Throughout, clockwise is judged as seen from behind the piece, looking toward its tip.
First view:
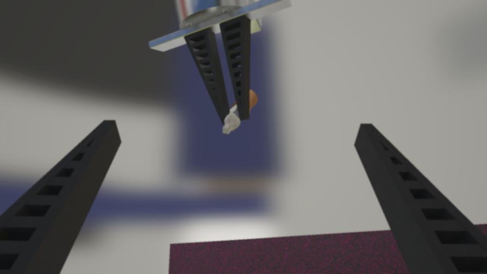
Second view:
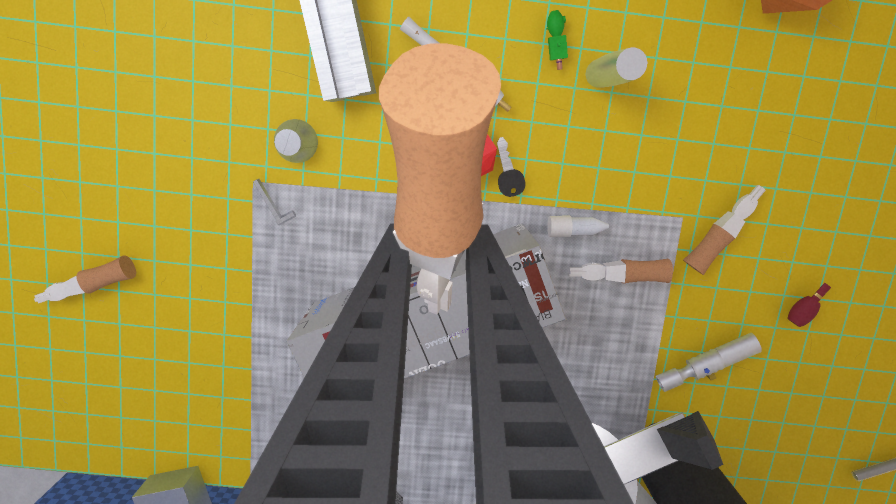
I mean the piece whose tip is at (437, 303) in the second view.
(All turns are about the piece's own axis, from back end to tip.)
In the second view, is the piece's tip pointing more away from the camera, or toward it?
Away
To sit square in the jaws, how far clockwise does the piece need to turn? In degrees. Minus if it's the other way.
-24
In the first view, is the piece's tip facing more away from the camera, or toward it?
Toward
